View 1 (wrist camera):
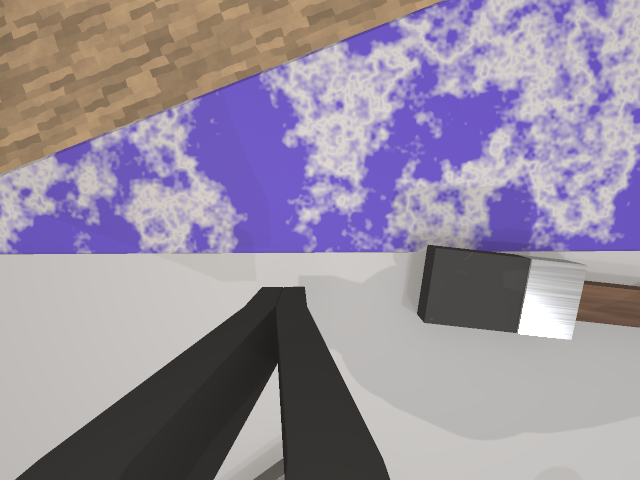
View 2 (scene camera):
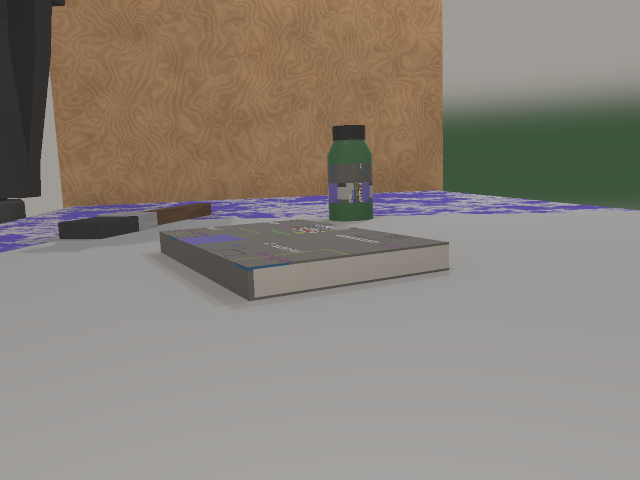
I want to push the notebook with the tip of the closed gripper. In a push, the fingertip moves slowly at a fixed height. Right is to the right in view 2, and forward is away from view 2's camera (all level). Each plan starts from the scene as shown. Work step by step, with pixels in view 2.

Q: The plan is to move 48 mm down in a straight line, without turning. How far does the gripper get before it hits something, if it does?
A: Path of the gripper's tip: (14, 197) to (23, 276)
Height above the table: 34 mm to -14 mm
After 35 mm, a finger hits the table at (46, 252).
Answer: About 35 mm

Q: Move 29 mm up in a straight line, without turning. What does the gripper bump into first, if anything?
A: Path of the gripper's tip: (14, 197) to (9, 147)
Height above the table: 34 mm to 63 mm
Nothing is in the way.
Answer: Nothing
